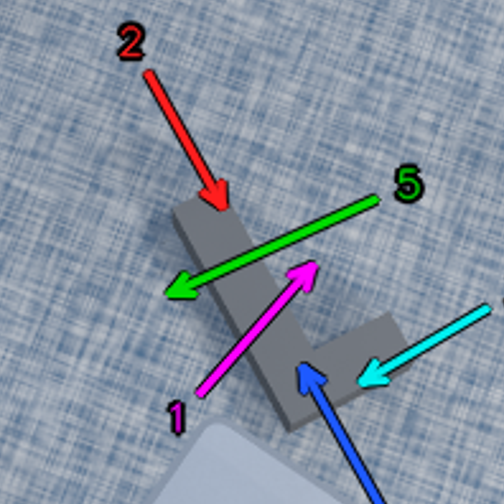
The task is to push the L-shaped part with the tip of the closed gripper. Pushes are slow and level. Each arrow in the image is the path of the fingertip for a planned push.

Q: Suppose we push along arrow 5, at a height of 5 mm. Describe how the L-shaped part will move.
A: It slides, and turns counterclockwise by about 45° (seen from above).
